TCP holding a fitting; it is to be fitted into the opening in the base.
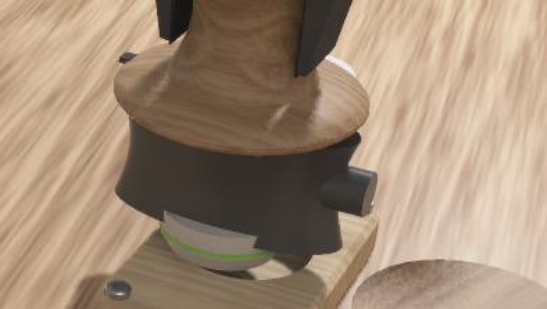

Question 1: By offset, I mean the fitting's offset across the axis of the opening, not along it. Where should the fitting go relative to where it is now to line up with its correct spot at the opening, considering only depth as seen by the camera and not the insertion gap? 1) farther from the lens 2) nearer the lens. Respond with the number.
1
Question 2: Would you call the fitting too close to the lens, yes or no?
Yes
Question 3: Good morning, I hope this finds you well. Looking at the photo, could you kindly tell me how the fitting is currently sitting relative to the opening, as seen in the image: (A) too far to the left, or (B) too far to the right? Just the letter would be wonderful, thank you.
A
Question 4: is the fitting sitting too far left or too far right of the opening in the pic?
too far left
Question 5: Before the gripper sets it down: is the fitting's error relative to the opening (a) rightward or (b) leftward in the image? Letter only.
b
